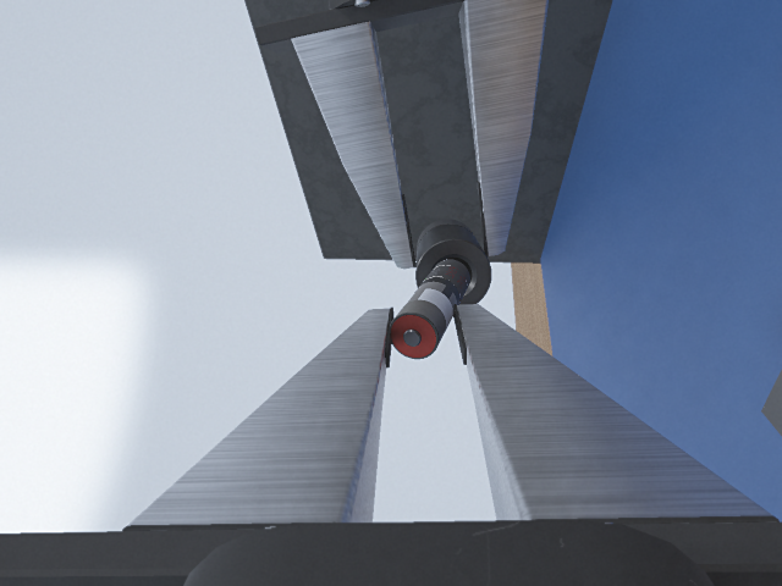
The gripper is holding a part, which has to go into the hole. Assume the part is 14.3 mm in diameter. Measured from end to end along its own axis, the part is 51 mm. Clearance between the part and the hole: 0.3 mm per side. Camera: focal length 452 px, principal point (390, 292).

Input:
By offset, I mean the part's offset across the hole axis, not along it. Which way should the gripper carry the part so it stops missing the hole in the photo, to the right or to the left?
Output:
It should carry it to the right.
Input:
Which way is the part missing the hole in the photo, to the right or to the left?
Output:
It's missing it to the left.
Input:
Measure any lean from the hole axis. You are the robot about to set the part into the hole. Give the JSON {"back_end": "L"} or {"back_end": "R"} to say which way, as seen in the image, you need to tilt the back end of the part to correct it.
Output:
{"back_end": "R"}
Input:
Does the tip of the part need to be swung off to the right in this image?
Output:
No.
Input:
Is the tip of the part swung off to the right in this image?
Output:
Yes.
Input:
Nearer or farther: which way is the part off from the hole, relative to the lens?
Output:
Nearer
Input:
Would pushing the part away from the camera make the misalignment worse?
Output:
No
